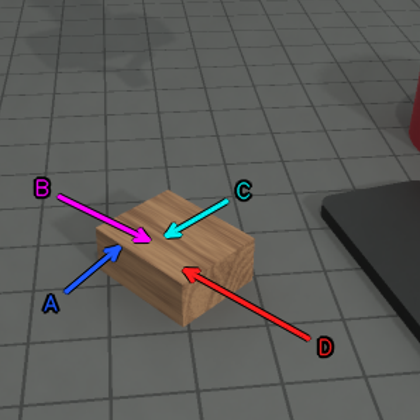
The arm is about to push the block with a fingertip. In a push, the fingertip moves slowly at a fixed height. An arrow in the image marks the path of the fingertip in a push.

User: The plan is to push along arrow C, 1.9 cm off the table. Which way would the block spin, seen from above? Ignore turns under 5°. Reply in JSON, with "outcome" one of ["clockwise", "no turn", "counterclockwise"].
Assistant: {"outcome": "counterclockwise"}
